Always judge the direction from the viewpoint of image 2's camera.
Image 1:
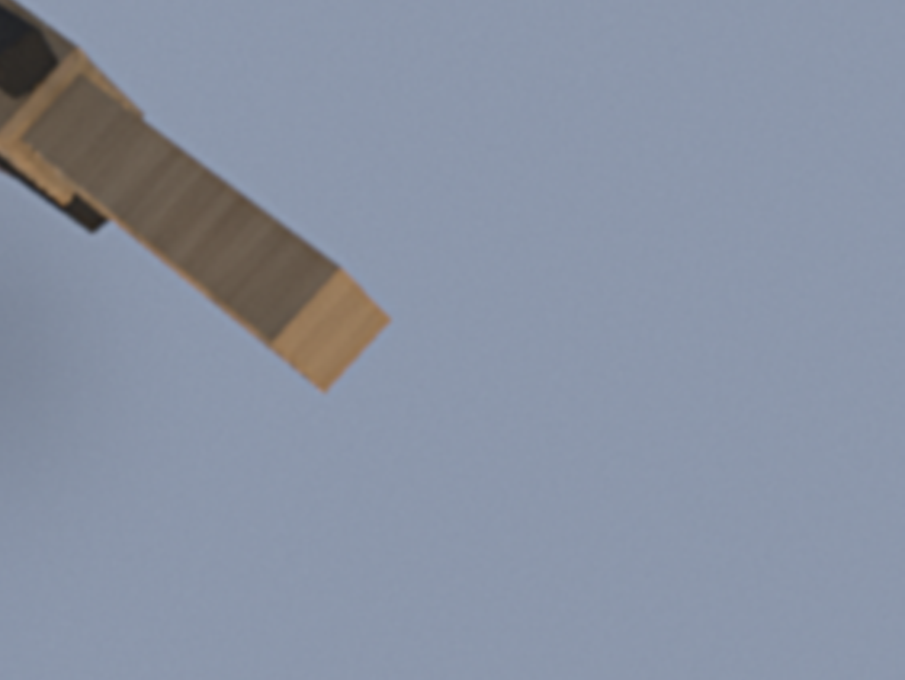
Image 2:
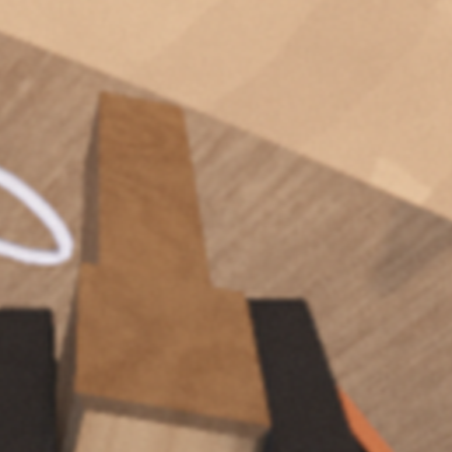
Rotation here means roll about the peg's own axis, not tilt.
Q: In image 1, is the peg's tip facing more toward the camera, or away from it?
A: toward
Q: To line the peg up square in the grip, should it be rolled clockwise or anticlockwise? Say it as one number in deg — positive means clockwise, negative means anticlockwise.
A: -13
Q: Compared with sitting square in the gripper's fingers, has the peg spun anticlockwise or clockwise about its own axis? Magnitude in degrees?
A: clockwise, 13 degrees
